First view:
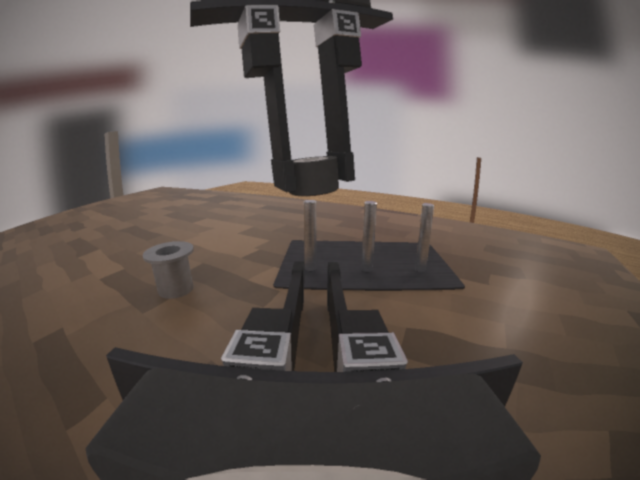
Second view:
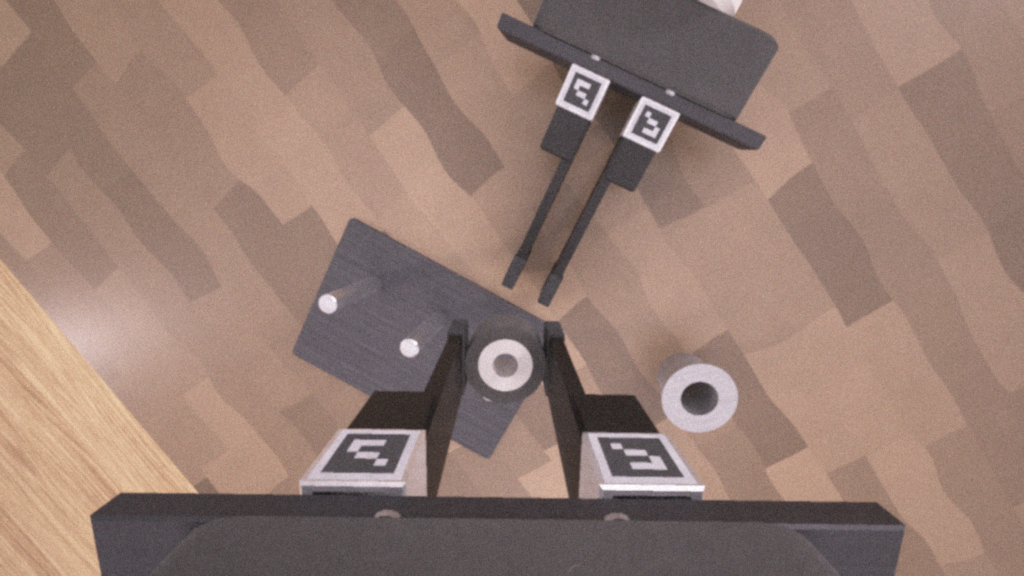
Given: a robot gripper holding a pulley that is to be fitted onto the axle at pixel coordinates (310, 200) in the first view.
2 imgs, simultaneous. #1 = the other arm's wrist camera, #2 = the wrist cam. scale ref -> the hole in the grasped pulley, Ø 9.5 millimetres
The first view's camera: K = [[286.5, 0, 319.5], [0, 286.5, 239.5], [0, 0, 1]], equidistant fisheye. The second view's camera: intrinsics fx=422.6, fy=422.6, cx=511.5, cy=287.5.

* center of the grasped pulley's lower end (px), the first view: (314, 190)
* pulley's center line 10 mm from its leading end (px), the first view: (312, 174)
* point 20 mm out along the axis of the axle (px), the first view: (309, 172)
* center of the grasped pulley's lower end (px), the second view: (505, 348)
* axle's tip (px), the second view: (490, 392)
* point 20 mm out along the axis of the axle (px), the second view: (483, 413)
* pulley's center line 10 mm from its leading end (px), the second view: (505, 357)
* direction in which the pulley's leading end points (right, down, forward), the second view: [-0.01, -0.19, 0.98]
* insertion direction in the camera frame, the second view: [0.10, -0.19, 0.98]
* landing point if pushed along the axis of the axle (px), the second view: (508, 340)
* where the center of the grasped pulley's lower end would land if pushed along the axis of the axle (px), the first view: (314, 209)
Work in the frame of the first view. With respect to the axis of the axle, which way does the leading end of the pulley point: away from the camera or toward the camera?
away
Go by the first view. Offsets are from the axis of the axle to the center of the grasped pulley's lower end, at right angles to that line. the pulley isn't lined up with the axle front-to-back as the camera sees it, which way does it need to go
back, away from the camera
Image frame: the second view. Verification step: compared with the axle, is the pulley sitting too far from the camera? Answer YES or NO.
NO
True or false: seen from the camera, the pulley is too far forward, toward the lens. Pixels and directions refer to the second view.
True
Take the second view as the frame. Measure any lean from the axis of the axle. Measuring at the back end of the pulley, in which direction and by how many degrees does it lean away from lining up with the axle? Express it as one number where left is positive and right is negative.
-6°
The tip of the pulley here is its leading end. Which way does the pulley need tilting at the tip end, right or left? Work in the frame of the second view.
Right
